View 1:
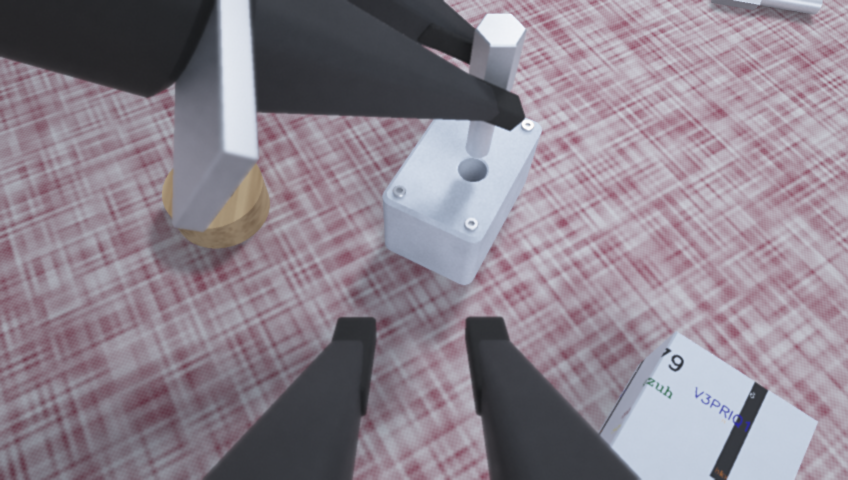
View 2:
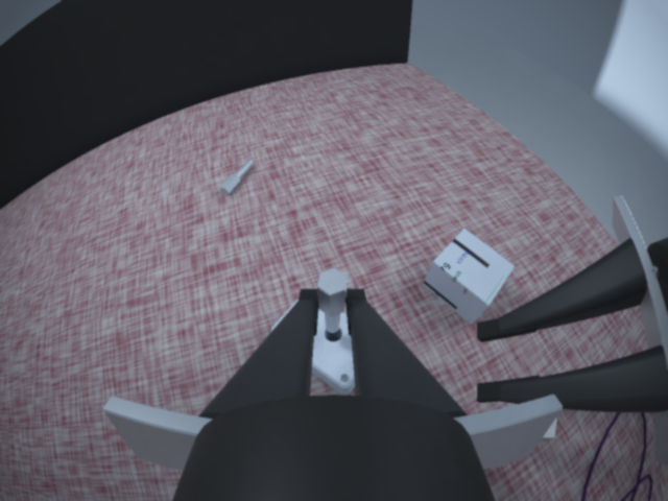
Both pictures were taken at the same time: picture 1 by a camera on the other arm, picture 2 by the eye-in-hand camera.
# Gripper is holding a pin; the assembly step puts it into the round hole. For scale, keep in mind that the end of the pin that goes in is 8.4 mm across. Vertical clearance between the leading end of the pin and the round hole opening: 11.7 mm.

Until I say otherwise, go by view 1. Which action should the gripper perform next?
Swing the pin's top 2° away from the camera, pivoting on its tip. Then push it straight in.
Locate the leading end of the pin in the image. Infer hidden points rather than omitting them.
(477,148)
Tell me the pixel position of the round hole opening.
(472,168)
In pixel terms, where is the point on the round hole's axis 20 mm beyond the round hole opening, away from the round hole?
(478,133)
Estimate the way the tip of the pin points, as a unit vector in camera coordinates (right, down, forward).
[-0.04, 0.46, 0.89]
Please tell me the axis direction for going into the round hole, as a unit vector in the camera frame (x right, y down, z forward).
[-0.03, 0.50, 0.87]
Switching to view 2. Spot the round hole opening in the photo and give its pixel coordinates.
(333,333)
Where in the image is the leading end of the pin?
(332,325)
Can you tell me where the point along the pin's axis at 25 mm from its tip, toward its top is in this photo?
(332,308)
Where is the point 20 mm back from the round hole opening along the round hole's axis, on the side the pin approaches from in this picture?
(331,321)
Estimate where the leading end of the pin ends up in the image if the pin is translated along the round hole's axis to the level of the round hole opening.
(333,332)
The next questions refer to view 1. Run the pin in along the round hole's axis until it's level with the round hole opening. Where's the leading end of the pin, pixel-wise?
(474,168)
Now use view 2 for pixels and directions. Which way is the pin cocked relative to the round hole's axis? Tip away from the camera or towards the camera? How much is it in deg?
0°
